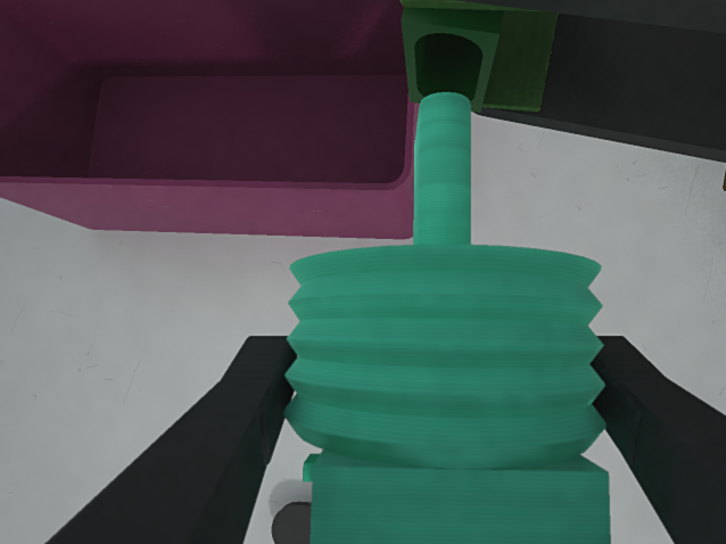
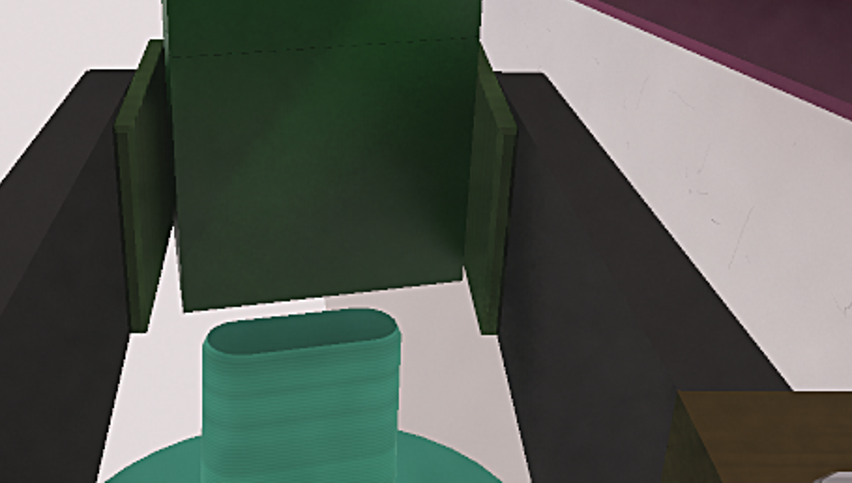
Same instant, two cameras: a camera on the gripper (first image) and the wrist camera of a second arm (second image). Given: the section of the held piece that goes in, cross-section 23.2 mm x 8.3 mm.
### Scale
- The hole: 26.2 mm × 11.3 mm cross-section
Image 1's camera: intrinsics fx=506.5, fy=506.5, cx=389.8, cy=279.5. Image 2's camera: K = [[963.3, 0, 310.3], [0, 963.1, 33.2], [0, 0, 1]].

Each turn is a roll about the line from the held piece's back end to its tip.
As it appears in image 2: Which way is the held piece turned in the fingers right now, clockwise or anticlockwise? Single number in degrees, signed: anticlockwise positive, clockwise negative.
0
